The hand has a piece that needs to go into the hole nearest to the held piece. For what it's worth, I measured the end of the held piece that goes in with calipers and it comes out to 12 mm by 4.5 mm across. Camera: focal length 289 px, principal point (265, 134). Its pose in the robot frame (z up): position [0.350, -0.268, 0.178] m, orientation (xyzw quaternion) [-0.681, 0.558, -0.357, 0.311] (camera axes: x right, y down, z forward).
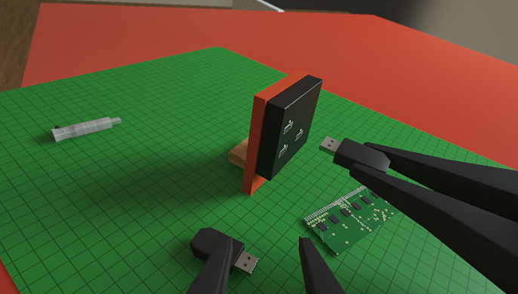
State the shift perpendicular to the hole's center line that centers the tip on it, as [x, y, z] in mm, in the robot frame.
[0.0, 0.0, 0.1]

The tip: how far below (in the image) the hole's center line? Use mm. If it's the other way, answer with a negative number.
0

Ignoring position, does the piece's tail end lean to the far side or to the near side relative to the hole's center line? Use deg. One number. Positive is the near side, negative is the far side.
0

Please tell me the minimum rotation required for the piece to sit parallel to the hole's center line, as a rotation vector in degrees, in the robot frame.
[0, 0, 0]

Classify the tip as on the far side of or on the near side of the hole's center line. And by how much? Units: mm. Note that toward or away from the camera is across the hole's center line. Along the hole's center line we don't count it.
Hard to tell from this view: somewhere between 5 mm to the near side and 6 mm to the far side. A closer look or another angle would help.
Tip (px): (322, 142)
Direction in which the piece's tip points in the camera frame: [-0.85, -0.39, 0.36]
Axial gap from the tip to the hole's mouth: 27 mm
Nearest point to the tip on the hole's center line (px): (322, 142)
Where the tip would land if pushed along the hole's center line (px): (288, 127)
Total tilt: 0°
